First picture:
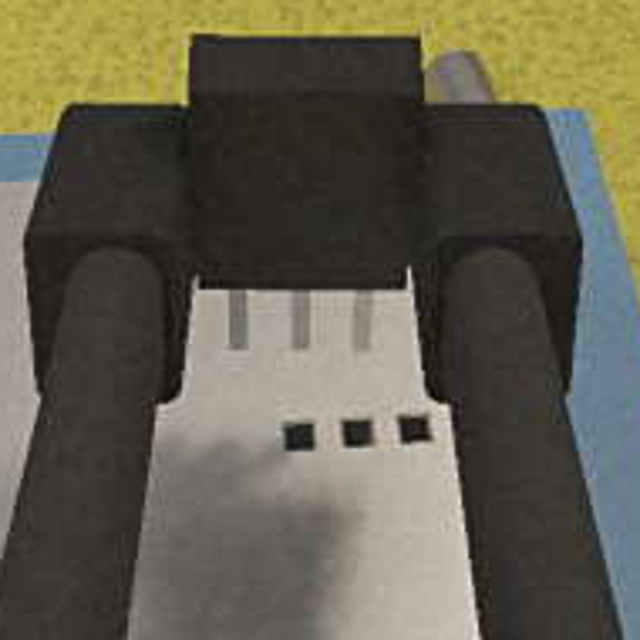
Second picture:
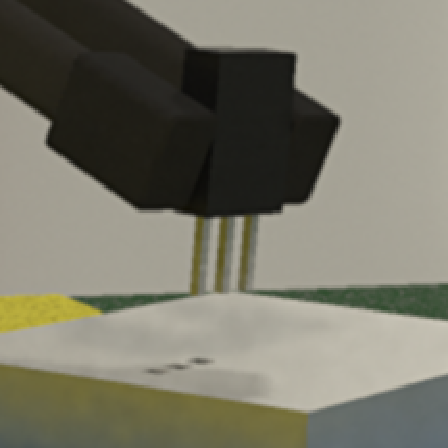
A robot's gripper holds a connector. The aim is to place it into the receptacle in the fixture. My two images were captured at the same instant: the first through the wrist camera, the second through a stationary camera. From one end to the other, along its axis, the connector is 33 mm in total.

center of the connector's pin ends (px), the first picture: (299, 343)
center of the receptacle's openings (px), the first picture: (357, 431)
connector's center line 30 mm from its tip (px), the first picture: (305, 94)
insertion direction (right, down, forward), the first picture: [-0.04, 0.66, 0.75]
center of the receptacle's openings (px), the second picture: (178, 366)
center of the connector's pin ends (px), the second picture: (221, 292)
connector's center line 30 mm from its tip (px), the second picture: (239, 73)
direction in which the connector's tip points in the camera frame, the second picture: [-0.11, 0.98, 0.16]
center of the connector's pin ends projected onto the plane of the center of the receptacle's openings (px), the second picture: (219, 363)
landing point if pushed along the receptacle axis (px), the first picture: (295, 404)
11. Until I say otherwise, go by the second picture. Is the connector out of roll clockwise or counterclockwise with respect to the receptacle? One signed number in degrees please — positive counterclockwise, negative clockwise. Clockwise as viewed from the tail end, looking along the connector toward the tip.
-6
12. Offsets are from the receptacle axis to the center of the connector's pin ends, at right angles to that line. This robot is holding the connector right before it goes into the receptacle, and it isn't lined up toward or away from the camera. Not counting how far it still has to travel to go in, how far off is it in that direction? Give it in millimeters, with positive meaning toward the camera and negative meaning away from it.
-2.6 mm
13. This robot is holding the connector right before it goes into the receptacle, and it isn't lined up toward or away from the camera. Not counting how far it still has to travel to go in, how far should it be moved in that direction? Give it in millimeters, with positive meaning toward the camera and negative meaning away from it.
+2.6 mm
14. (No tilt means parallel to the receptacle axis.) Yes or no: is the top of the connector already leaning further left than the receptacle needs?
no
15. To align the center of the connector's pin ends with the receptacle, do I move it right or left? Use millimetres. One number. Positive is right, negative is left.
-5.5
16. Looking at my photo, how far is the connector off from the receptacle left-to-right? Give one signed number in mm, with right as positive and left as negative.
+5.5 mm
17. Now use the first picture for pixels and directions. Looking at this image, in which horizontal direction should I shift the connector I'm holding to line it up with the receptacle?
To the right.
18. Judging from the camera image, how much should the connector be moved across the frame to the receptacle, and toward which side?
5.7 mm toward the right
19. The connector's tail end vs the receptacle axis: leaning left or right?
left
